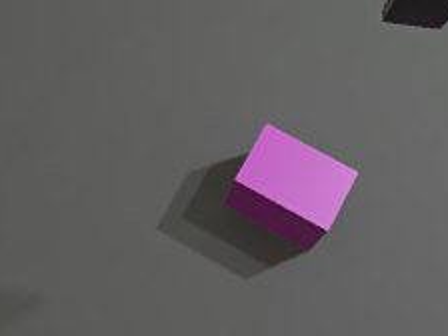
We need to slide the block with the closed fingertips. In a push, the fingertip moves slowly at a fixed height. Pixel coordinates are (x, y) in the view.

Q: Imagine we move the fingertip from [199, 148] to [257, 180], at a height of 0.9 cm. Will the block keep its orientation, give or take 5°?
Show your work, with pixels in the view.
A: In the view, it goes mostly right.
The center of mass is at [288, 188]. Projected to the push's height, it's at [284, 195].
The push's line passes through the center of mass.
Pushing right, through the center of mass, slides it with almost no turn.
Answer: Yes
